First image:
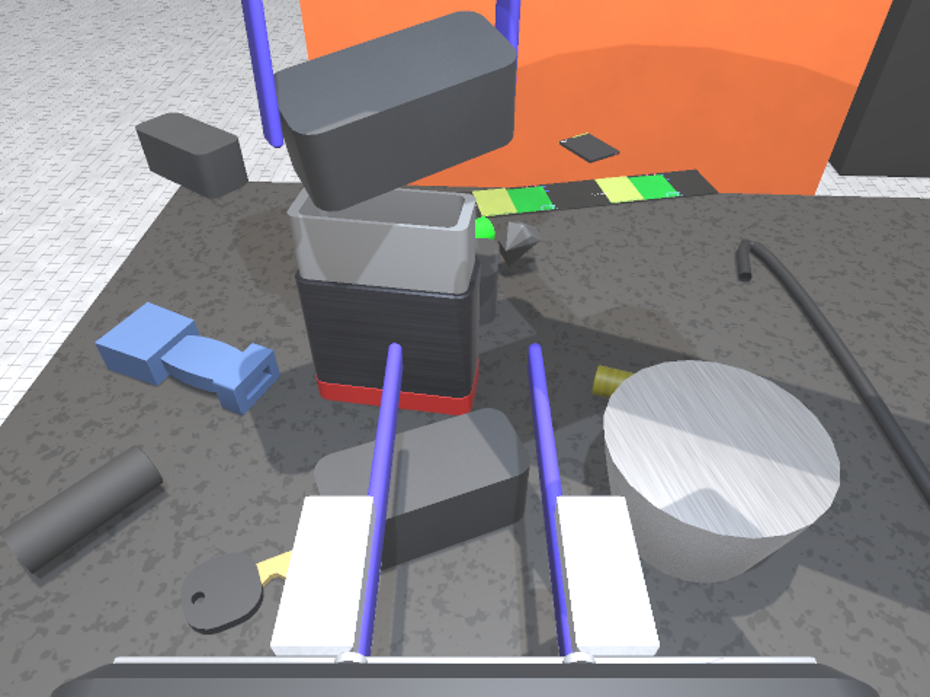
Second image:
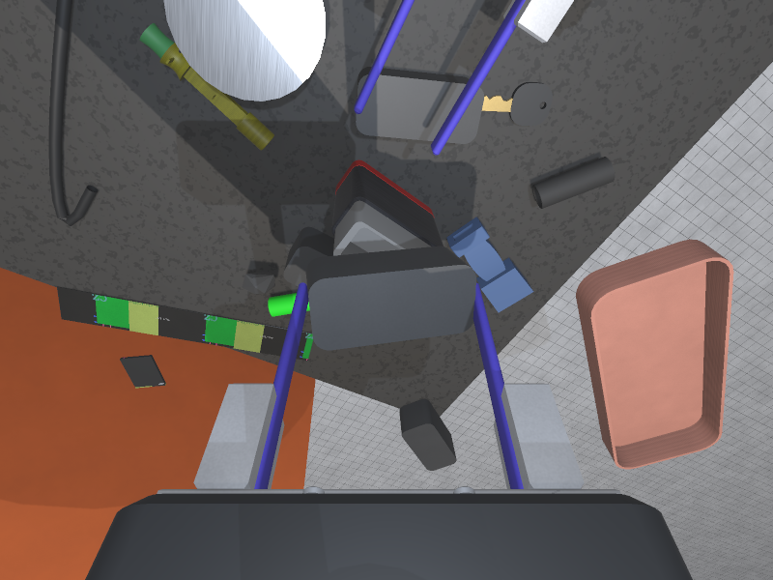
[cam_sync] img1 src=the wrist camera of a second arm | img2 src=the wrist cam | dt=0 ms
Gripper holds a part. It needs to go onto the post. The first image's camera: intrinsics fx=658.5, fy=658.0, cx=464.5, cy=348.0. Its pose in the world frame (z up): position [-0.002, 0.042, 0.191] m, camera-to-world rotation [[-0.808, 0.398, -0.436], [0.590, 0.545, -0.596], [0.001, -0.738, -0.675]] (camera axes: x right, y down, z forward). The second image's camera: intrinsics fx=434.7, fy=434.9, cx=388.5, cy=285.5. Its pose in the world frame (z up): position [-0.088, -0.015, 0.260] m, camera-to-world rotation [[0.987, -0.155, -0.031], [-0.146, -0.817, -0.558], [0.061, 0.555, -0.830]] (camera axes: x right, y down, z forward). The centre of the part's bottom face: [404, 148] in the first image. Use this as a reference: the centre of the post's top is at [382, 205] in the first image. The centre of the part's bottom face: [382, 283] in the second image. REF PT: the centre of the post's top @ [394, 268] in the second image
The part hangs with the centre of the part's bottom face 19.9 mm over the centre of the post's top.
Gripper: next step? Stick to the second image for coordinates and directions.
Swing the part's tail end 9.7° to the left and 11.8° away from the viewer, pivoting on its leading end. Turn it 36.9° clockwise, as seen from its tail end. Move the part 6.2 mm to the right and 5.5 mm away from the viewer. Then push it straight on.
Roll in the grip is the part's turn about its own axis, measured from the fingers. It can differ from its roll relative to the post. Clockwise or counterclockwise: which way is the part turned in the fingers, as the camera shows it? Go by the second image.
counterclockwise
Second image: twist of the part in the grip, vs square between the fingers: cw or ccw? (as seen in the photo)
ccw
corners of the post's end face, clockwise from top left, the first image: [308, 180], [477, 194], [466, 231], [283, 216]
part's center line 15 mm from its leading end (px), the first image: [398, 105]
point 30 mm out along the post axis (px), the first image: [374, 113]
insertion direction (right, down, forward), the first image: [0.00, 0.74, 0.67]
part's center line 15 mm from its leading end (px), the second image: [389, 296]
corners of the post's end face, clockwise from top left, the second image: [358, 219], [454, 280], [425, 311], [330, 255]
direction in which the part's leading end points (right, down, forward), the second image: [-0.21, -0.35, 0.91]
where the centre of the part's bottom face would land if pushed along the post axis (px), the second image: [380, 260]
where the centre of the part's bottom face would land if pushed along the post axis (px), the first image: [408, 206]
